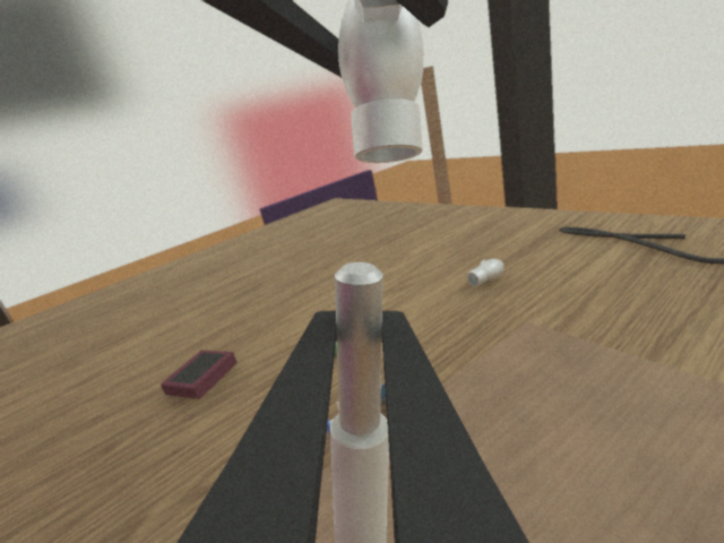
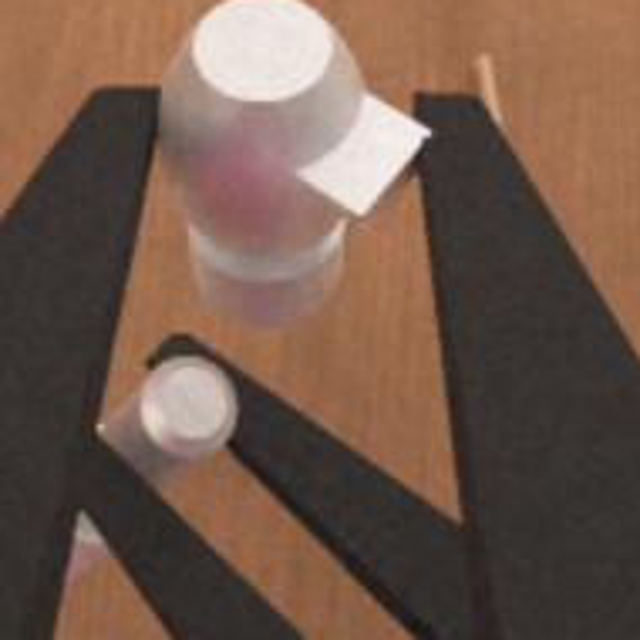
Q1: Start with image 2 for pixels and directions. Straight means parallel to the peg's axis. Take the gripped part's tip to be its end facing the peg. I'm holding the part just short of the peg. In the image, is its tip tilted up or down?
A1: Down

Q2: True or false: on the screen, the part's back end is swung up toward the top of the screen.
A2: True

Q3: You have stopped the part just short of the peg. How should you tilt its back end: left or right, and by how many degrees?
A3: Right, 19°

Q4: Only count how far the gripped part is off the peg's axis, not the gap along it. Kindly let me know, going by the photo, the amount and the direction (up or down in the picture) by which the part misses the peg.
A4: Up, 9.6 mm
